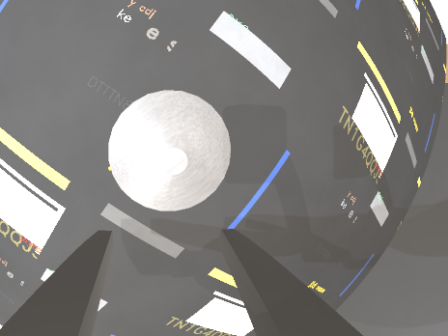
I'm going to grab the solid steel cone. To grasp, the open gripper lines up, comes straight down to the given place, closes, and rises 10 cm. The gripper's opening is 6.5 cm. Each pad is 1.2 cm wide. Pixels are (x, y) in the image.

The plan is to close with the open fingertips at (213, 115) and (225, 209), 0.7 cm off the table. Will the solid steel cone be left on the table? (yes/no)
yes
